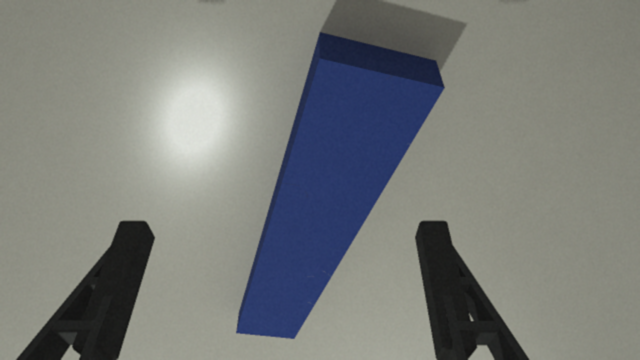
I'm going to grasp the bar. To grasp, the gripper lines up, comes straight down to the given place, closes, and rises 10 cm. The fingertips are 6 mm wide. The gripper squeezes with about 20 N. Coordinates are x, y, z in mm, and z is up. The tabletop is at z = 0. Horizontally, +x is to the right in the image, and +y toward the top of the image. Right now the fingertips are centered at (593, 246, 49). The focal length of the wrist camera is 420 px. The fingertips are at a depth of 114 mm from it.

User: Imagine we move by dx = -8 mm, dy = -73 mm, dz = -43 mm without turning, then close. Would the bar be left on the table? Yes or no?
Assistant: No

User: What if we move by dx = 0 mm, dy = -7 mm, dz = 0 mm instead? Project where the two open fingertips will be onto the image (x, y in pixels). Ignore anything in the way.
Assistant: (159, 243) and (412, 243)

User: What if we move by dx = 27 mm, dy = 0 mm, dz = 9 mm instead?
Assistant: (245, 258) and (525, 258)

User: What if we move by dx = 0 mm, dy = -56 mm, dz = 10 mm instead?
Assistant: (192, 340) and (393, 340)

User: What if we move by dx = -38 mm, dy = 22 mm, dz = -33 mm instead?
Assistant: (23, 88) and (277, 88)

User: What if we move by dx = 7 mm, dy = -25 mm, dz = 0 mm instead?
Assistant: (198, 273) and (426, 273)

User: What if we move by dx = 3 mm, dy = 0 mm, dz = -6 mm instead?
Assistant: (168, 210) and (423, 210)

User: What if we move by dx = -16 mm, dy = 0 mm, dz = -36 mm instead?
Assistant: (131, 137) and (351, 137)
